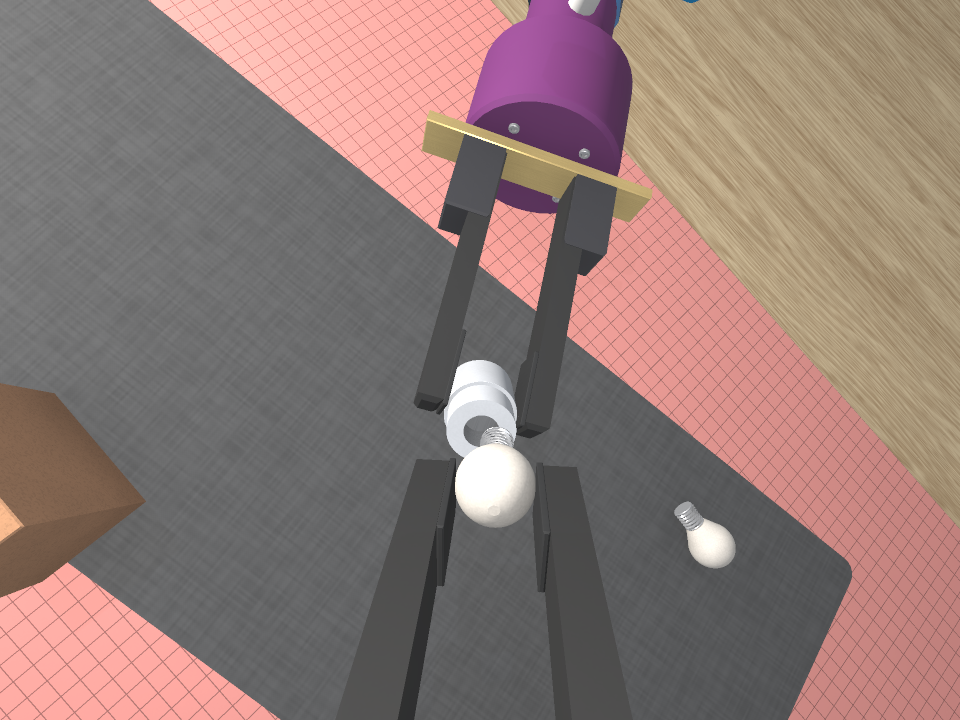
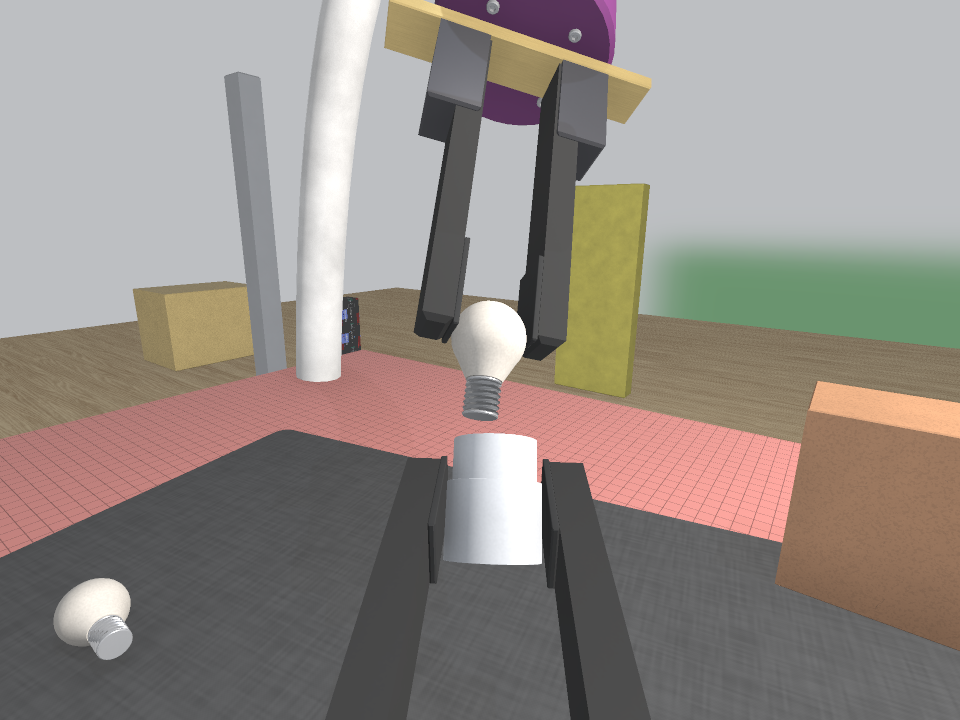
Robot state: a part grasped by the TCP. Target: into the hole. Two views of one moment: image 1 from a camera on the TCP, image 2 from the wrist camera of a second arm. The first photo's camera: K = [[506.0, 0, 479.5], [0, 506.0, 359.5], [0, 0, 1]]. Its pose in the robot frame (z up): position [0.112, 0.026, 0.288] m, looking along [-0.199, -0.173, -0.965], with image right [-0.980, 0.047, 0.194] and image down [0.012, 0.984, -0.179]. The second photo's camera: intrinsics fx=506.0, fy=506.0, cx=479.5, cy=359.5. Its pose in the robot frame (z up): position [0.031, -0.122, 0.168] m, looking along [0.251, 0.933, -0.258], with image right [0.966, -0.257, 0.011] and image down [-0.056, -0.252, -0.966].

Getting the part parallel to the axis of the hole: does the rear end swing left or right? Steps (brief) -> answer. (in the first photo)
Leading end at [497, 440]
30 mm back along its center line: [494, 491]
If it were straight, that would be at [502, 491]
The difference has a component of 7.7 px left
At about 3.29 px/mm, that's 7.7 / 3.29 = 2.3 mm
Its rear end leans asin(2.3 / 30) = 4° that way, so its leading end points right
So: right

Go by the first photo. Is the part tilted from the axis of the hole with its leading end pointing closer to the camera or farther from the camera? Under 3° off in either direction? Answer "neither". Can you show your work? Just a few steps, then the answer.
If it were straight, the part would be seen about 31° from end-on
It's seen about 30° from end-on
Its rear end leans 31 - 30 = 1° closer to the camera, so its leading end points farther from the camera
So: neither
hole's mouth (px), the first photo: [481, 431]
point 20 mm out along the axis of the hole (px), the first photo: [483, 461]
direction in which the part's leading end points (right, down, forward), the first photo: [0.05, -0.36, 0.93]
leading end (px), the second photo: [479, 416]
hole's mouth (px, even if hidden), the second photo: [495, 440]
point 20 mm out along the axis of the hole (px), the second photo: [496, 379]
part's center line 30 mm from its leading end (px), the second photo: [489, 330]
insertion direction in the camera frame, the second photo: [-0.03, 0.95, -0.31]
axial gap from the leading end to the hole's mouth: 7.1 mm
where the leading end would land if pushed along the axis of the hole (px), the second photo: [479, 439]
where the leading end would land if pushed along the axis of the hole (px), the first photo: [496, 430]

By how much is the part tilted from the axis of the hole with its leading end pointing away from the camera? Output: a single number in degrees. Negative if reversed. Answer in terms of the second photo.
-1
